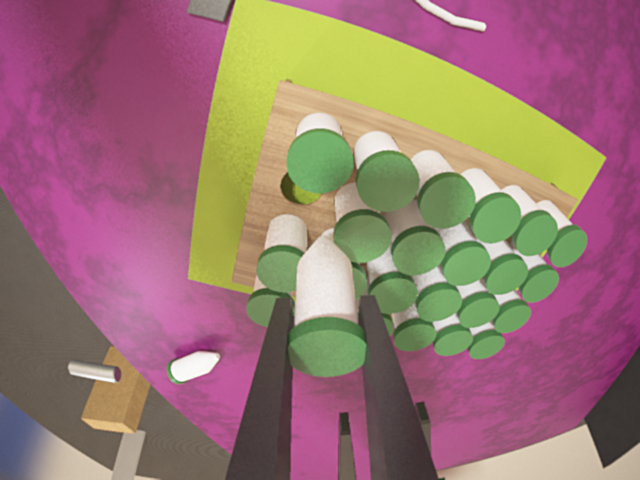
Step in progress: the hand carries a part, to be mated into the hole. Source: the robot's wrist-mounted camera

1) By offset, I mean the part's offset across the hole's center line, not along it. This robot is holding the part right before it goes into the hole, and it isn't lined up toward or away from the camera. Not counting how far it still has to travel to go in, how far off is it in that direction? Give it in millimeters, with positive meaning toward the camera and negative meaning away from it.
-10 mm
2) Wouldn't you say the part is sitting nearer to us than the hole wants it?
No
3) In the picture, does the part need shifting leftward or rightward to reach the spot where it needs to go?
It needs shifting leftward.
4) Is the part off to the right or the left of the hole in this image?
The right
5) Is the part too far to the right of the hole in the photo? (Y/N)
Y
